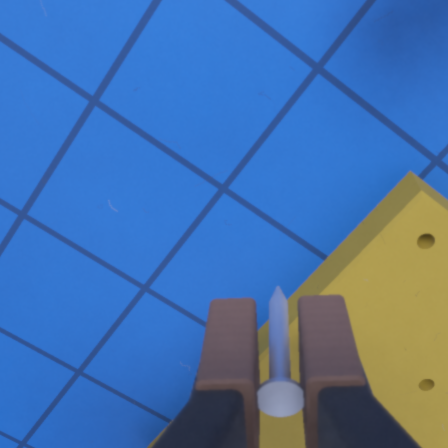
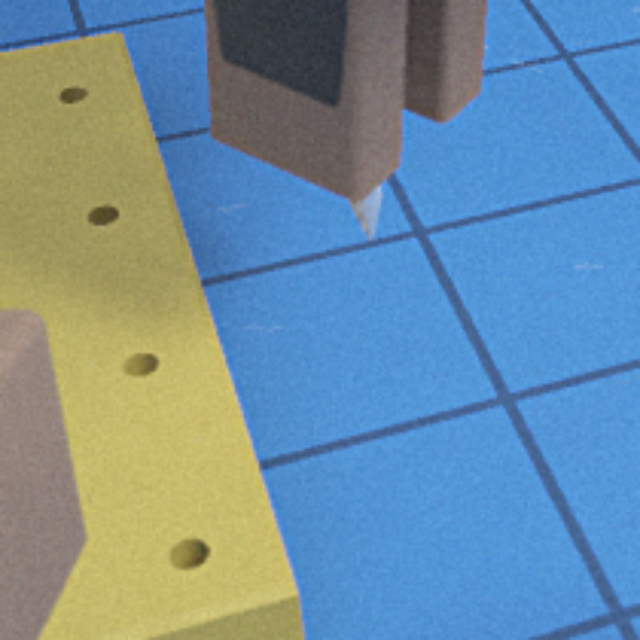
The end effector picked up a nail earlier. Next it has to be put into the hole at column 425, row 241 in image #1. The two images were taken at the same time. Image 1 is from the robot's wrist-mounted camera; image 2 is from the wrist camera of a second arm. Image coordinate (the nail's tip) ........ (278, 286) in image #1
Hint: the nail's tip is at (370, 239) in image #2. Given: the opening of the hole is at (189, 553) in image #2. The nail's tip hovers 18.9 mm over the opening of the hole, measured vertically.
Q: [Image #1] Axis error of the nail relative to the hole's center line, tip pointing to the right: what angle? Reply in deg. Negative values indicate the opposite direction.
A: 1

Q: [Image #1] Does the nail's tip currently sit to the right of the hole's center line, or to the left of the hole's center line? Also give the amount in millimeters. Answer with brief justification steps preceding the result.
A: Tip at (278, 286), hole at (425, 241)
Gap along the axis ≈ 18.9 mm
Pushed straight in, it lands at (276, 246)
Its miss has a component of 145.8 px to the left
Scale that way ≈ 4.05 px/mm
Offset = 145.8 / 4.05 = 36.0 mm
Answer: 36.0 mm left

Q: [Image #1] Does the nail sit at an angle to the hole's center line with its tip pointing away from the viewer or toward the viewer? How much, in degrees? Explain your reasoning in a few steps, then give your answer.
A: If it were straight, the nail would be seen about 33° from end-on
It's seen about 36° from end-on
Its back end leans 36 - 33 = 3° away from the viewer, so its tip points toward the viewer
Answer: 3° toward
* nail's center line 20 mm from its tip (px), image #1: (279, 347)
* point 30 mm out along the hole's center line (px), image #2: (152, 350)
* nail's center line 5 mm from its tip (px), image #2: (365, 205)
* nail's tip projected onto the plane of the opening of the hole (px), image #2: (380, 356)

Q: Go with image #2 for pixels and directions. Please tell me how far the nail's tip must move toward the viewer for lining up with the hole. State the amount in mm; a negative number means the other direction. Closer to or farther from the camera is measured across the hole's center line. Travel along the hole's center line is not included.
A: 27.6

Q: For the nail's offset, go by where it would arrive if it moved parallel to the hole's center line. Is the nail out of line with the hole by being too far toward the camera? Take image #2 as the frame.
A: No
